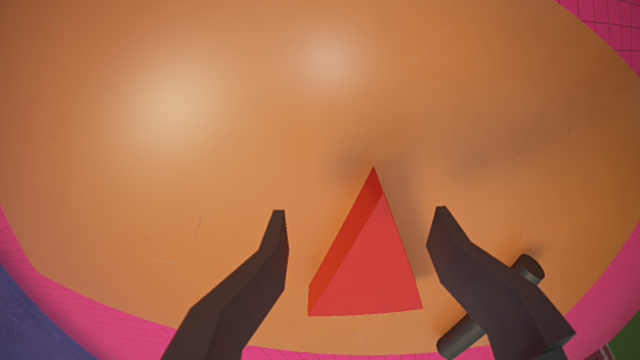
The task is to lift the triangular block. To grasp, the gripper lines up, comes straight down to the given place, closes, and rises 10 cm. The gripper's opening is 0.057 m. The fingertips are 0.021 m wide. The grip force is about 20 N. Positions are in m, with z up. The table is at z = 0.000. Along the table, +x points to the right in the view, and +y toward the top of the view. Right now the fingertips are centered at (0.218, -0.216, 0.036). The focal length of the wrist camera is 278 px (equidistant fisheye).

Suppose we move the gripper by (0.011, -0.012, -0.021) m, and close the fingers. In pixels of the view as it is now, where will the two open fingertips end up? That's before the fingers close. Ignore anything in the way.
(317, 220) and (432, 217)

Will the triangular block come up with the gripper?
Yes

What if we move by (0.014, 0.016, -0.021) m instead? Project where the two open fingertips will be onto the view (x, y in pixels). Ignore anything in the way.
(323, 168) and (451, 167)

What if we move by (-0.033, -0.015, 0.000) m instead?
(216, 255) and (348, 257)
